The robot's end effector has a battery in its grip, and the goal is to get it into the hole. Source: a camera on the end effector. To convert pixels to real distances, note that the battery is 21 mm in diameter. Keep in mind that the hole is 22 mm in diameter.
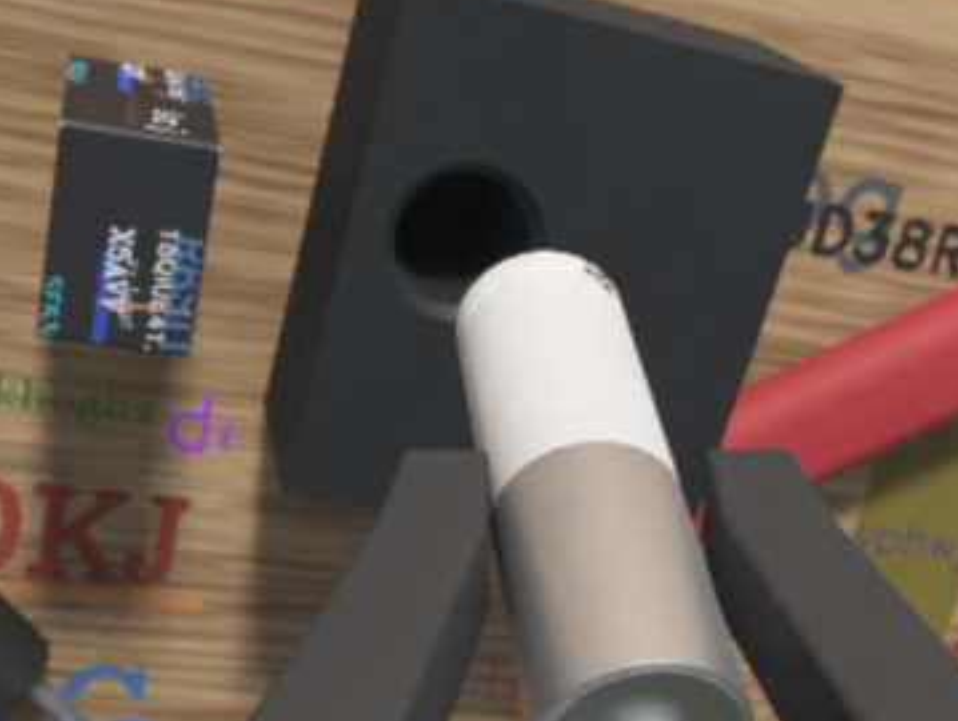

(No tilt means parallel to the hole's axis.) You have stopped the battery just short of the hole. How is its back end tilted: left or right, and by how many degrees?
Left, 5°
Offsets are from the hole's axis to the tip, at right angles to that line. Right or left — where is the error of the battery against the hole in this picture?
Left
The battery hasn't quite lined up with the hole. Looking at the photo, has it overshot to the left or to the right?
It has overshot to the left.
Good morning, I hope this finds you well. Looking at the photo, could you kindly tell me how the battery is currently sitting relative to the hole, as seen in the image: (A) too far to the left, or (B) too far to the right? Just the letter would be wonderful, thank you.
A
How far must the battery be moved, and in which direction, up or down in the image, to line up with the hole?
6 mm down
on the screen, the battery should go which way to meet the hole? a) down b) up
a
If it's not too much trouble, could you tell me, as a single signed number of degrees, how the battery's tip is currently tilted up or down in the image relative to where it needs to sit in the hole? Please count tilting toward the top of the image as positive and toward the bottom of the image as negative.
+13°
